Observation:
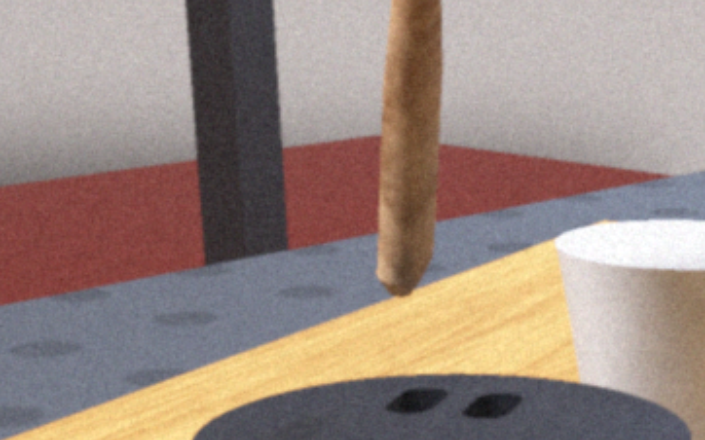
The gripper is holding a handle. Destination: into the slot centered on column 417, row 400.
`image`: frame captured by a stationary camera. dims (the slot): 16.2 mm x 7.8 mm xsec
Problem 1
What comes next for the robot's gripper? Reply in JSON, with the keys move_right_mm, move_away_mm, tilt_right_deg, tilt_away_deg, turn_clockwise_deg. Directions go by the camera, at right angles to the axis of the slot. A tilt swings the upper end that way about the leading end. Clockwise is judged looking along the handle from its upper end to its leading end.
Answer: {"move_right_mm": 1.3, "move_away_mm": -15.7, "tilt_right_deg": -4, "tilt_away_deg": 17, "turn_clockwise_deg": 0}

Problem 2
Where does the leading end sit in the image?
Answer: (404,284)

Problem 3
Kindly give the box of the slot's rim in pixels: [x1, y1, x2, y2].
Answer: [385, 388, 448, 413]

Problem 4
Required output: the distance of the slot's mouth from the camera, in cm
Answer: 32.9 cm

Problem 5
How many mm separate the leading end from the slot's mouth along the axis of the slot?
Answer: 16.1 mm

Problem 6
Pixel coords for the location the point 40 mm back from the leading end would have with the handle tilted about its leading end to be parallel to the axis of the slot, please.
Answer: (395,42)

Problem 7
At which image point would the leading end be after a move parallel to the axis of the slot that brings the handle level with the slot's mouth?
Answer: (408,376)

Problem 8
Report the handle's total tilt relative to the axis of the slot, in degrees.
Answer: 18°
